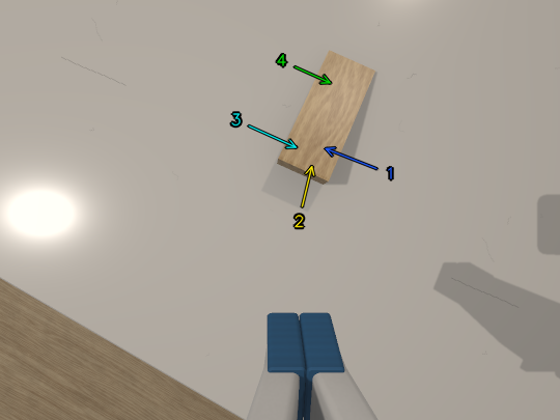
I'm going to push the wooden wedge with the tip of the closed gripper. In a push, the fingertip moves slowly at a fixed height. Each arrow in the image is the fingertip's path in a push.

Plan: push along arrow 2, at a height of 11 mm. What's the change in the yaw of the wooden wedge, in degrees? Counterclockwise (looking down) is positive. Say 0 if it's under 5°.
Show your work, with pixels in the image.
The push goes from [302, 206] to [311, 166].
In the image, it goes mostly up.
The center of mass is at [320, 129].
The push's line passes through the center of mass.
Pushing up, through the center of mass, slides it with almost no turn.
Answer: 0
